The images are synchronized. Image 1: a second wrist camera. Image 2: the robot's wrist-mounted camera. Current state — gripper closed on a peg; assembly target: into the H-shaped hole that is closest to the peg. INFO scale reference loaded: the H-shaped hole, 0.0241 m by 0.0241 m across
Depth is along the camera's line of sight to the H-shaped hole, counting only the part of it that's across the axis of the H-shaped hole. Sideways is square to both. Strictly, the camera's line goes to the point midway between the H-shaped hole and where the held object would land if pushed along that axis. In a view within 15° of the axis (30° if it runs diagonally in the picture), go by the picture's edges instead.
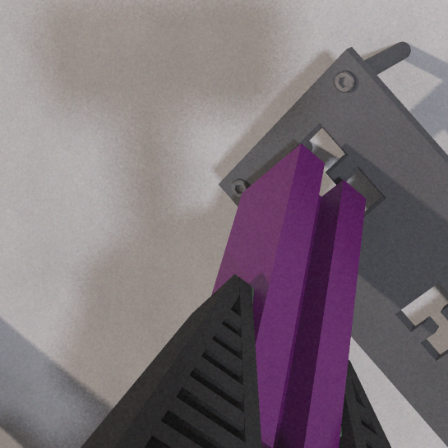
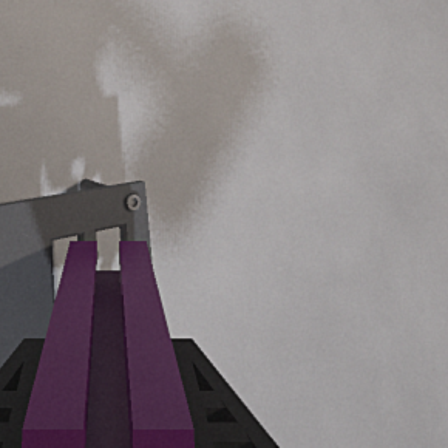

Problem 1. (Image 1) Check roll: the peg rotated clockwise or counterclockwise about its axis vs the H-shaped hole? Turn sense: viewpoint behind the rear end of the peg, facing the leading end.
Clockwise

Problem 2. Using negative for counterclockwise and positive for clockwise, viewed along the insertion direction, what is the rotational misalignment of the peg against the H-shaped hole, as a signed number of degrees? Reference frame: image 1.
+5°

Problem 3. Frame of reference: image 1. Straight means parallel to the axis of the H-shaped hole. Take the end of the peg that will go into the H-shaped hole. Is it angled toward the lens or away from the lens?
Away from the lens

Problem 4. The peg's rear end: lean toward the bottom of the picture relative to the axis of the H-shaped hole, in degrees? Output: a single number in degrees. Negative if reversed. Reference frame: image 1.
24

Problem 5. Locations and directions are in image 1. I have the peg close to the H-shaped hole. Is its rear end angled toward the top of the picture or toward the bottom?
Bottom

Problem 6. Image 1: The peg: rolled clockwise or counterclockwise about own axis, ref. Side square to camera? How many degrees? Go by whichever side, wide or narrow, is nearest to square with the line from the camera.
Clockwise, 34 degrees

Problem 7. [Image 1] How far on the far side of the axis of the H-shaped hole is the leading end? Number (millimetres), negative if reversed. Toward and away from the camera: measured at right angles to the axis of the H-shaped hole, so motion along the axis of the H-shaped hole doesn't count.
0.2
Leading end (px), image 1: (303, 195)
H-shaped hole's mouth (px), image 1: (321, 189)
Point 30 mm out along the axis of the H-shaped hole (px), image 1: (269, 229)
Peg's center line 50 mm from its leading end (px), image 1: (274, 335)
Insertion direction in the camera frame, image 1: [0.47, -0.38, 0.80]
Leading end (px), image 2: (108, 282)
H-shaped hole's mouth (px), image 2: (92, 275)
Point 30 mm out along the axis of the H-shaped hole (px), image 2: (136, 309)
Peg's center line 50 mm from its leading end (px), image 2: (108, 376)
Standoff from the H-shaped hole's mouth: 8.5 mm
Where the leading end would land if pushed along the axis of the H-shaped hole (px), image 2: (97, 274)
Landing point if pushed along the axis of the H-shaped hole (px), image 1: (317, 185)

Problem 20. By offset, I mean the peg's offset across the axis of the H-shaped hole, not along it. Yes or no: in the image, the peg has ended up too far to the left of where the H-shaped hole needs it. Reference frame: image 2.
No

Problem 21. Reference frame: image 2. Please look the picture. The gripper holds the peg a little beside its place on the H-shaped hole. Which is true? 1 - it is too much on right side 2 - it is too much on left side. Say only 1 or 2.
1

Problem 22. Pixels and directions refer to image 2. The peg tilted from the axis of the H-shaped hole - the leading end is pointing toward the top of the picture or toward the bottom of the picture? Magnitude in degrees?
Up, 2 degrees

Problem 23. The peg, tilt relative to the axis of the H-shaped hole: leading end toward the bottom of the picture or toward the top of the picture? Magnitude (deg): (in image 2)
Up, 2 degrees
